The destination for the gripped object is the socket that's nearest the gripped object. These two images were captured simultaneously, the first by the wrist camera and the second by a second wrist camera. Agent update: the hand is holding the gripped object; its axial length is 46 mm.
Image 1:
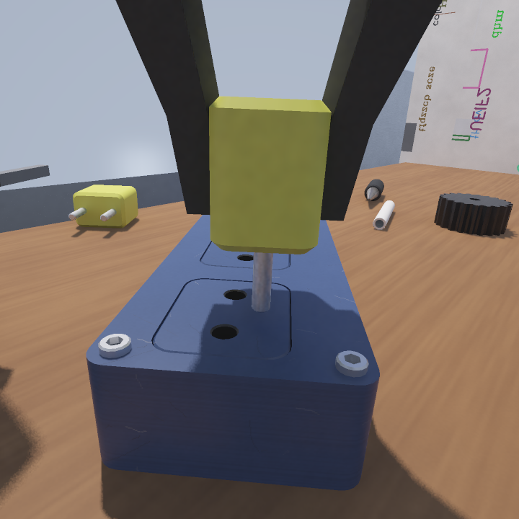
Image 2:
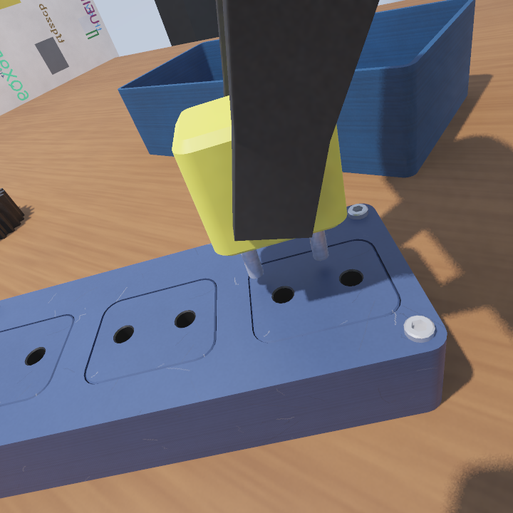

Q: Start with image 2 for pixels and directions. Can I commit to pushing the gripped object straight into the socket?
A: Not yet. Turn the gripped object 3° clockwise, as seen from its top. Shift the gripped object 6 mm right and 7 mm toward the camera. Then guide it straight in.
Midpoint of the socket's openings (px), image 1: (230, 311)
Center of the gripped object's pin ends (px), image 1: (261, 291)
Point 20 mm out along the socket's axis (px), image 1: (231, 235)
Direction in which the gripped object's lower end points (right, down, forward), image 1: [-0.04, 0.93, 0.38]
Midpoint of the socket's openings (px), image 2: (316, 286)
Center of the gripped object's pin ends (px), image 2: (288, 265)
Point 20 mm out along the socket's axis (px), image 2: (302, 229)
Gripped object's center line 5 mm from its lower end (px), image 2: (285, 252)
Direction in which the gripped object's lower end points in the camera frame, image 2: [0.25, 0.74, 0.63]
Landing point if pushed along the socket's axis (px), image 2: (291, 273)
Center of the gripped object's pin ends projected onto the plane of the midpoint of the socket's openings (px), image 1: (261, 302)
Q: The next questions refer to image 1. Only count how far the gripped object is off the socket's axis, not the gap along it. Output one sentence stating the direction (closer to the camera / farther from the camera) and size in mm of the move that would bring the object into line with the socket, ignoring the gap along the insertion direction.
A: Move it 5 mm closer to the camera.
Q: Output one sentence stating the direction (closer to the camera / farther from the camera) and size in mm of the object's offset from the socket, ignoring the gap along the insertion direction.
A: The object is 5 mm farther from the camera.
